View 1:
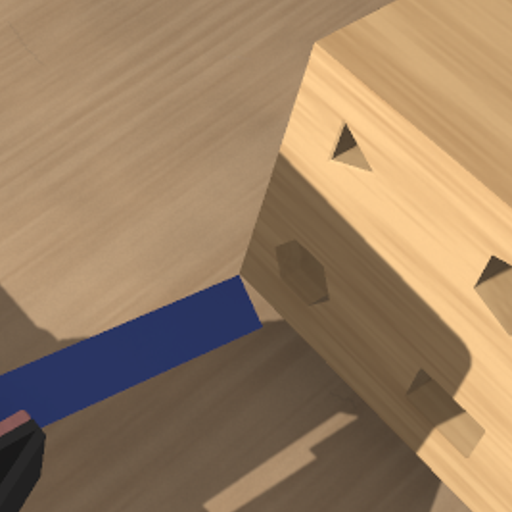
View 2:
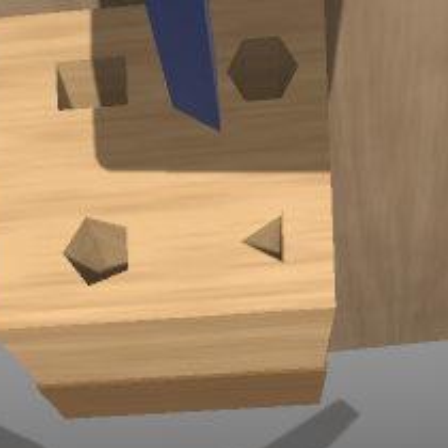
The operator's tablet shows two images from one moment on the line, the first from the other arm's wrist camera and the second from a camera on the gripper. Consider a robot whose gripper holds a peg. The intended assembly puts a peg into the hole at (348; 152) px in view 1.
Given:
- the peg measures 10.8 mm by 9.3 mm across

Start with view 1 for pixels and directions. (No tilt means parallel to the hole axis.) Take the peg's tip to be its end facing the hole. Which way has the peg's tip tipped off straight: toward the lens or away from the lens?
Away from the lens, by 12°.
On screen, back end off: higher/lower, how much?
Higher, 5°
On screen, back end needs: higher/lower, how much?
Lower, 5°
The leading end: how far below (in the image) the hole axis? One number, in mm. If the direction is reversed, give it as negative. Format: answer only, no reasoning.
15.2
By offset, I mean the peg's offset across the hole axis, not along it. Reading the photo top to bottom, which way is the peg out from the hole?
Toward the bottom
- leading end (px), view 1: (240, 304)
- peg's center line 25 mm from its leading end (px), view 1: (145, 346)
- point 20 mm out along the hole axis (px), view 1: (273, 193)
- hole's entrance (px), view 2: (268, 238)
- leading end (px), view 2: (203, 104)
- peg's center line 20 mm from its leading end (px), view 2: (195, 56)
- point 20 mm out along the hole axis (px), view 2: (268, 193)
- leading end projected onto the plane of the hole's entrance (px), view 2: (216, 204)
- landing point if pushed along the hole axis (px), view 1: (381, 222)
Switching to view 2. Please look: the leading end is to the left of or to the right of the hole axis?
left
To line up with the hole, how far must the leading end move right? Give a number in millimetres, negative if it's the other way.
12.3
